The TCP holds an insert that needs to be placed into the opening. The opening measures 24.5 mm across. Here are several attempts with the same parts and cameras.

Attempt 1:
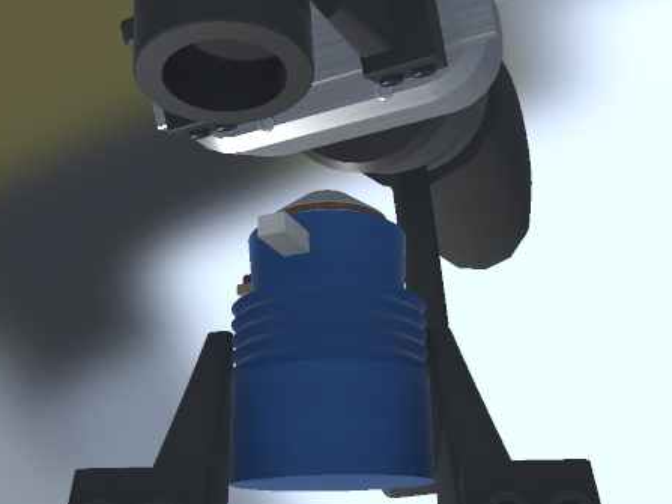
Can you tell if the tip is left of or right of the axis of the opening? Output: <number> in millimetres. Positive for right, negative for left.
18
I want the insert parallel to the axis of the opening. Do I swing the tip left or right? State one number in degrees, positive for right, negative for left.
-2
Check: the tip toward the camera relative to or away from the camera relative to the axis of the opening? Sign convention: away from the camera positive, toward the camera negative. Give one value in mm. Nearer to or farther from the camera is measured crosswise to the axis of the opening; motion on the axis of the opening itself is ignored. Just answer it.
-1
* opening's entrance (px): (225, 78)
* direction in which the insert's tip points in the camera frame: [-0.02, -0.96, 0.27]

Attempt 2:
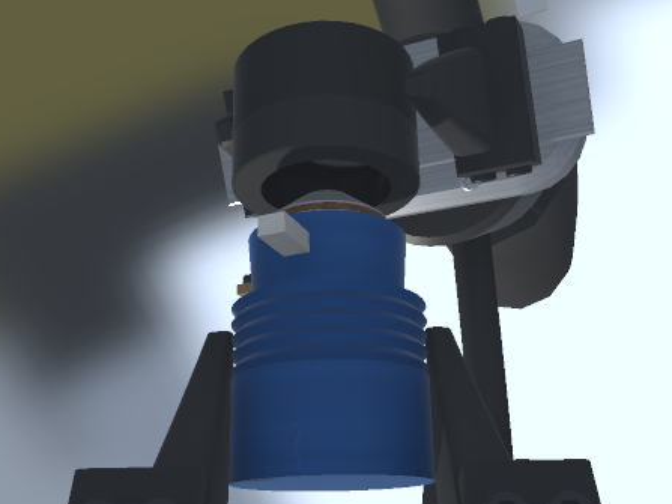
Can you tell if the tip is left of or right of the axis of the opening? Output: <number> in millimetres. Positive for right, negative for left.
0
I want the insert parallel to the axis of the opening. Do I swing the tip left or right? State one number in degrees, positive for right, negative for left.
0
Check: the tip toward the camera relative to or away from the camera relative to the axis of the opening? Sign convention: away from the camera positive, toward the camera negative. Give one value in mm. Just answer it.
0
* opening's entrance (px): (326, 190)
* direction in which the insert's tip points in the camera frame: [-0.02, -0.96, 0.27]

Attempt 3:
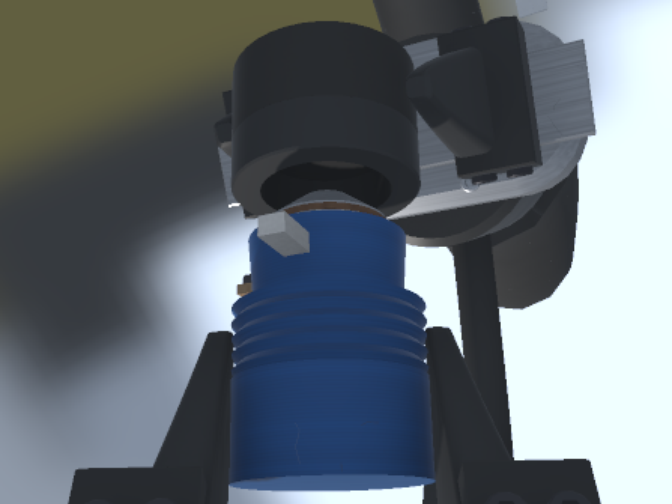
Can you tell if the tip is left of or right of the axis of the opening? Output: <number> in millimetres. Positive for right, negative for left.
0
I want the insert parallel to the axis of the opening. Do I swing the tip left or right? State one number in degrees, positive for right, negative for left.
0
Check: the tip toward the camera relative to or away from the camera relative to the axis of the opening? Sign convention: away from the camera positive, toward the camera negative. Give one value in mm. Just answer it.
1
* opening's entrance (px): (326, 192)
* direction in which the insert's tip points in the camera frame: [-0.02, -0.96, 0.27]

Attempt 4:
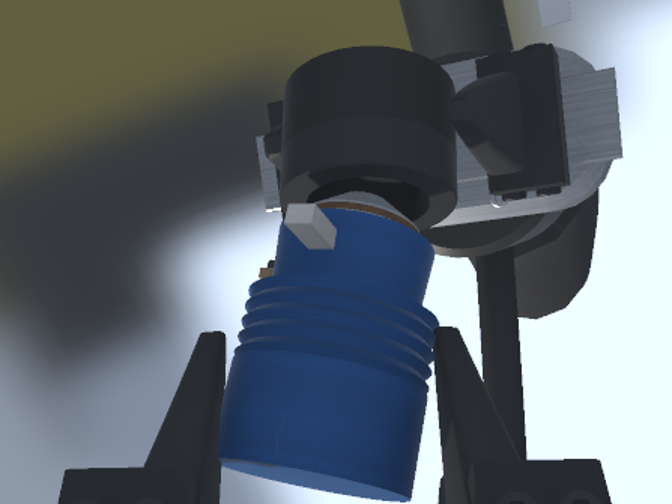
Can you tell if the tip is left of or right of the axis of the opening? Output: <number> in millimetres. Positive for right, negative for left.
-1
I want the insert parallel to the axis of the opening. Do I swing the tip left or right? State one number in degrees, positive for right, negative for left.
-10
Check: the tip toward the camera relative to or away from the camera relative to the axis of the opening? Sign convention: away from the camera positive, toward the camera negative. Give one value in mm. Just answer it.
-8
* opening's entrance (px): (367, 205)
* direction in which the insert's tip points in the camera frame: [0.19, -0.94, 0.27]

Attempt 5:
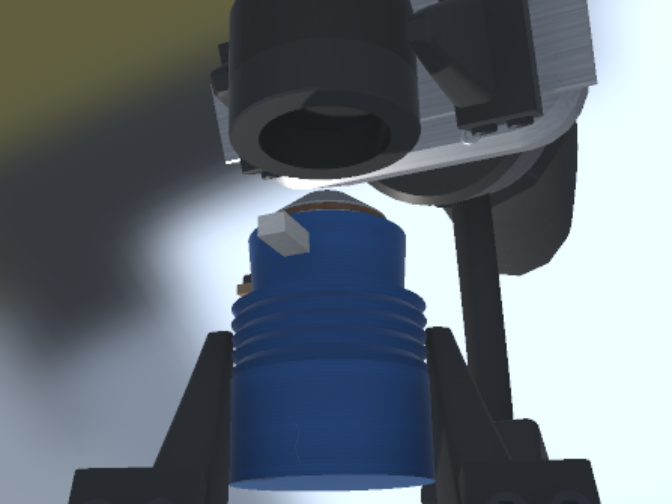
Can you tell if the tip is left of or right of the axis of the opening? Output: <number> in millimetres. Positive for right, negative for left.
0
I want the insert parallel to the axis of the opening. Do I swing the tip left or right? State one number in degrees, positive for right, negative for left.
-1
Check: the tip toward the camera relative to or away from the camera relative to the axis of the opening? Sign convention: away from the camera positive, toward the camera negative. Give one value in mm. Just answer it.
5
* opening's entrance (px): (325, 140)
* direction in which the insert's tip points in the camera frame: [-0.02, -0.96, 0.27]

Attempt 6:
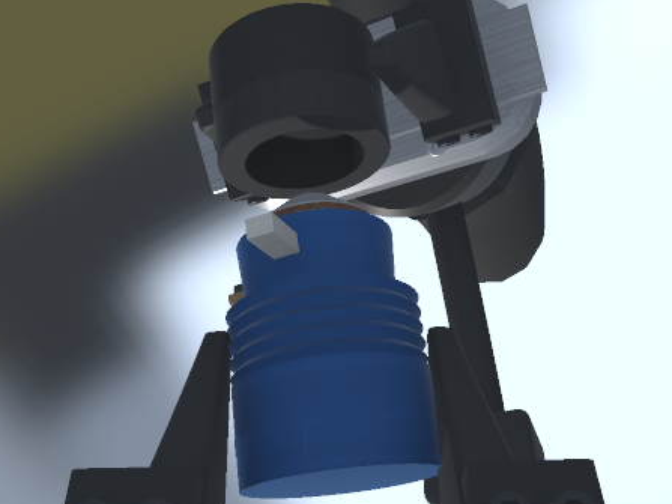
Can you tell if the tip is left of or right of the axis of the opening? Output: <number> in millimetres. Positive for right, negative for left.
0
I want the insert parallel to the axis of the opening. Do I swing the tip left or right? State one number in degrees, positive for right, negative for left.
0
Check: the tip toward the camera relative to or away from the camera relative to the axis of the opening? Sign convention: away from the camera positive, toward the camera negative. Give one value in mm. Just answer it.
-8
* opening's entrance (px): (304, 161)
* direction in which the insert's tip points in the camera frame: [-0.11, -0.94, 0.31]

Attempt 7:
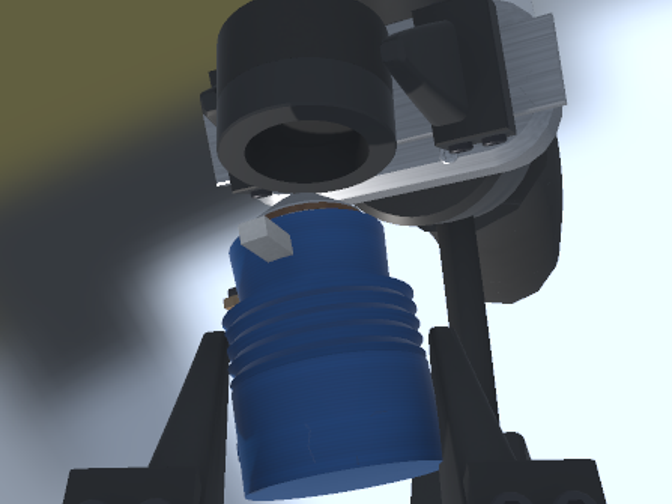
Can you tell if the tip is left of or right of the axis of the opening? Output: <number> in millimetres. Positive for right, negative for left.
-2
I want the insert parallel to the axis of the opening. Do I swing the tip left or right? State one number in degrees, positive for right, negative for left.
7
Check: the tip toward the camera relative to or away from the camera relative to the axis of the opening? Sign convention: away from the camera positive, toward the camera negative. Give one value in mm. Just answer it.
-3
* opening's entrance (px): (307, 154)
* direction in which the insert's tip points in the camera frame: [-0.16, -0.94, 0.29]

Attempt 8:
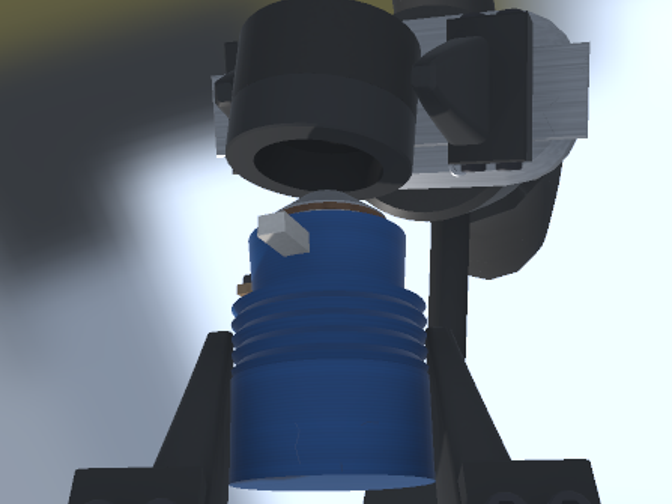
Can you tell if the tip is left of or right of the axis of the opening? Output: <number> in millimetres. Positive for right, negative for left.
2
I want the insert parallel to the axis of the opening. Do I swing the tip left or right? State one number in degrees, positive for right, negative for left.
6
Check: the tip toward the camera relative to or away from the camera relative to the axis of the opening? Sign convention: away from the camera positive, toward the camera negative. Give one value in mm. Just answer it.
1
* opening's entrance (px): (318, 168)
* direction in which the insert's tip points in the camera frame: [-0.02, -0.96, 0.27]
